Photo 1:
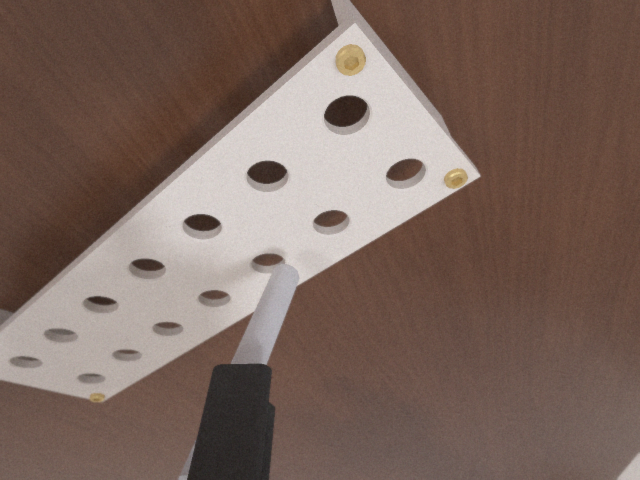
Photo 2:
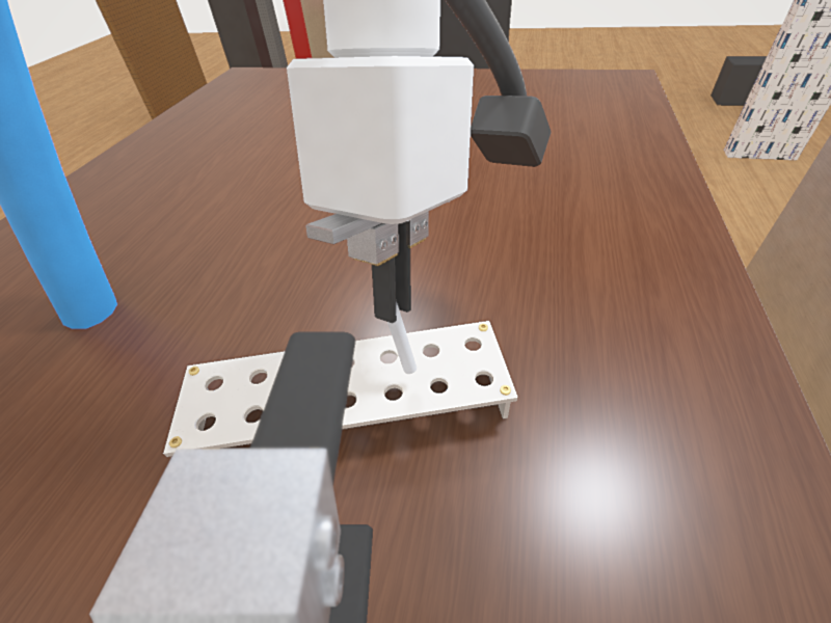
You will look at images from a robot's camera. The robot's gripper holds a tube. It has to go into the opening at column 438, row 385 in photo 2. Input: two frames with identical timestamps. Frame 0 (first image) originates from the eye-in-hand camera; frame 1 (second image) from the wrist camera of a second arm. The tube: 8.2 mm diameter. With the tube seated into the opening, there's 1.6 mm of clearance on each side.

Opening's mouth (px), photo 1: (331, 224)
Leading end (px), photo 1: (286, 273)
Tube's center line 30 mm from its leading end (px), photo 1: (252, 355)
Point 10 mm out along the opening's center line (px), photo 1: (335, 249)
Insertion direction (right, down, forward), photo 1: [-0.12, -0.76, 0.63]
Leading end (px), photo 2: (410, 370)
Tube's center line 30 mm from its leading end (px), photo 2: (396, 326)
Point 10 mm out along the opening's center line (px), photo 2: (438, 375)
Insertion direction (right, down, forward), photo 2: [0.06, 0.70, 0.71]
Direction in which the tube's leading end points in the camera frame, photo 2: [0.26, 0.87, 0.42]
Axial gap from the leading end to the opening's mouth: 12.2 mm
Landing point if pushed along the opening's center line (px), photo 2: (412, 382)
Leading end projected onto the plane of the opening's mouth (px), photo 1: (284, 241)
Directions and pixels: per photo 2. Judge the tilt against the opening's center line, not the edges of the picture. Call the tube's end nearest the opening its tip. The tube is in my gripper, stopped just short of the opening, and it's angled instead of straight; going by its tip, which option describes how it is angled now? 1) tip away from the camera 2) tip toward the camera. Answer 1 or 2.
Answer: 2
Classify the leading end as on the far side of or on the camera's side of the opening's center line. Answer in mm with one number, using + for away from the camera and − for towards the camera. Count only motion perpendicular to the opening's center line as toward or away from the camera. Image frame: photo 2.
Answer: 3.0
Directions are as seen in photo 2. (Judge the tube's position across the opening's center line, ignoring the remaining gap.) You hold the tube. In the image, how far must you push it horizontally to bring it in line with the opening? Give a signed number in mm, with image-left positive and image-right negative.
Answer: -16.0 mm
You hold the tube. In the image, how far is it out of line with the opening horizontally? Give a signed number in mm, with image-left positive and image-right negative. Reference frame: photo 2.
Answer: +16.0 mm
